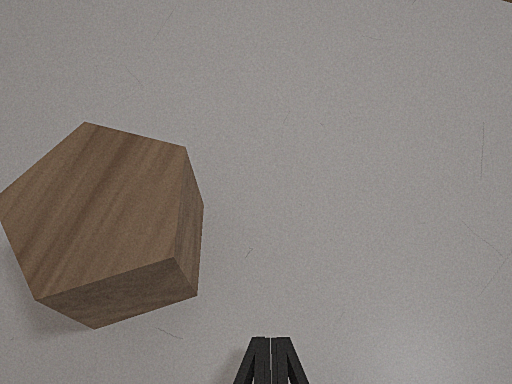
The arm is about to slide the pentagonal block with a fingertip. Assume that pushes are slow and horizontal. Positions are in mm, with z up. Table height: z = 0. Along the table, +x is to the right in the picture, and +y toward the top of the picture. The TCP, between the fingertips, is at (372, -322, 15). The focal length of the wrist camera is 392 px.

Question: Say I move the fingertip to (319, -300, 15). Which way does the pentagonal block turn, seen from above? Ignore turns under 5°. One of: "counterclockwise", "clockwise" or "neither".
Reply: clockwise

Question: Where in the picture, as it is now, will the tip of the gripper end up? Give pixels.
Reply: (126, 282)

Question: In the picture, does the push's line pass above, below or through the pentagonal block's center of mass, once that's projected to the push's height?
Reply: Below it
